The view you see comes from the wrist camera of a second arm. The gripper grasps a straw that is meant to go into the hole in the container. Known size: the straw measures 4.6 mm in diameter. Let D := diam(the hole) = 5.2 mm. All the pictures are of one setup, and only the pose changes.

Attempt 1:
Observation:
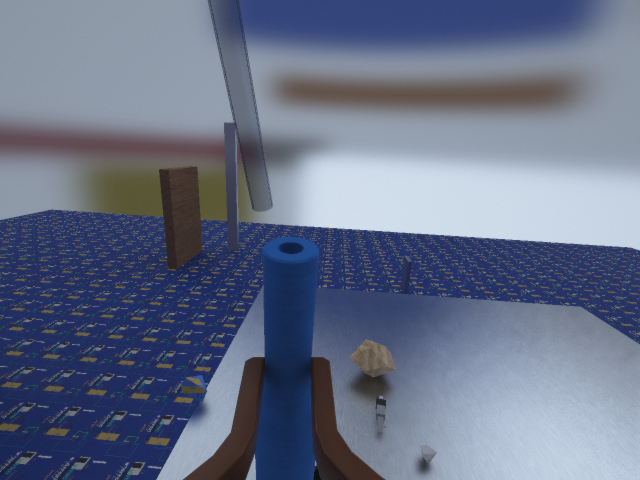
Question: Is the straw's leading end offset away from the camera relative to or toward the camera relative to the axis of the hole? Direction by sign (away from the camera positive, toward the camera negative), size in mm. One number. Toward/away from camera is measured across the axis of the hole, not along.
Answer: 7.8

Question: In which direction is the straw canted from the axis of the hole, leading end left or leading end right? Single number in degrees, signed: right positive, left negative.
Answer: 8
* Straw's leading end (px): (262, 206)

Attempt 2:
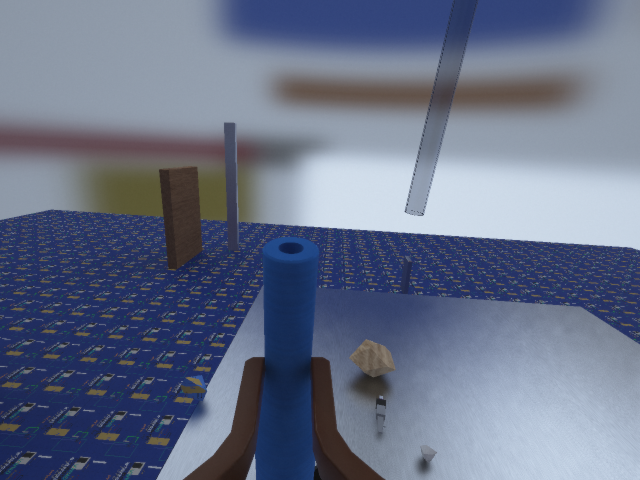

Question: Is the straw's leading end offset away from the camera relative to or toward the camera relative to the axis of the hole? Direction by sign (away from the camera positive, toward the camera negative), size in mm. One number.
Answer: 17.9

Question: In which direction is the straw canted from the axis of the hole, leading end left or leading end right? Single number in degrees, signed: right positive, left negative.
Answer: -3
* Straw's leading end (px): (414, 213)

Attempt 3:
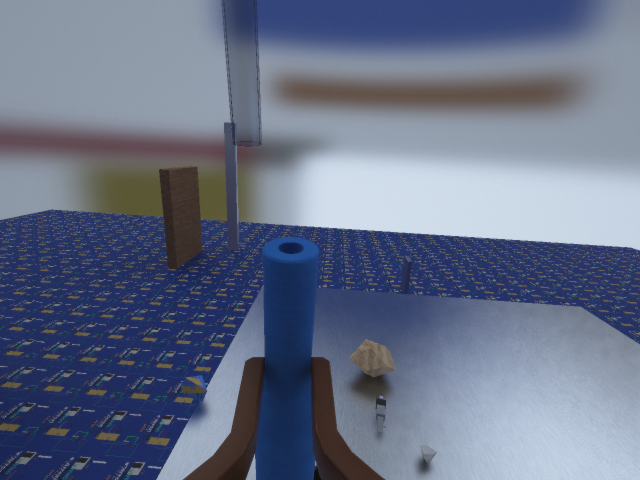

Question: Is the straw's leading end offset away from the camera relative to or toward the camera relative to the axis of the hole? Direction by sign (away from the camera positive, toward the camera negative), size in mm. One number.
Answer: -4.5

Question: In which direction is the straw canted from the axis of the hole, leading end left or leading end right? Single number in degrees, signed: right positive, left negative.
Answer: 1
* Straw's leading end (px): (247, 143)
